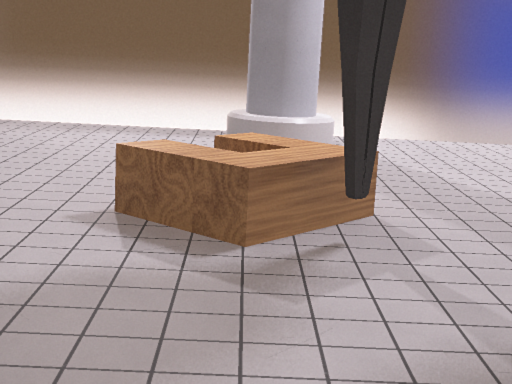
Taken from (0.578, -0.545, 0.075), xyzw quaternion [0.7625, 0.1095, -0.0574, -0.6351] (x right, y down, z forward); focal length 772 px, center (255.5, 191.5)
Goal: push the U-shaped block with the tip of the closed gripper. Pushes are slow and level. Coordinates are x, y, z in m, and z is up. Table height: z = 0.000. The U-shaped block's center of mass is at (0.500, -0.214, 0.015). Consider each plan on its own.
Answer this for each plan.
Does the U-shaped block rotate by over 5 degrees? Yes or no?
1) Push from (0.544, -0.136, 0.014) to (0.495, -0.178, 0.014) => Yes
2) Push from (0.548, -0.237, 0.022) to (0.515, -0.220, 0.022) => No
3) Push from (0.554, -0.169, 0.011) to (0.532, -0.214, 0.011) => Yes
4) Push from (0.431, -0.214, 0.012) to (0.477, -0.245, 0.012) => Yes
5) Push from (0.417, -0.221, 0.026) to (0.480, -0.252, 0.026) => Yes
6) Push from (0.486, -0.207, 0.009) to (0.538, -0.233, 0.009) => No
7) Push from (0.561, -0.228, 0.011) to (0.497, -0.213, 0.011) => No
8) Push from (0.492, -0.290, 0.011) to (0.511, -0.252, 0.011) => Yes
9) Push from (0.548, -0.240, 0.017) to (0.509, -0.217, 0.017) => No
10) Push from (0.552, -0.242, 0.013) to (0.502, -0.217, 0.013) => No
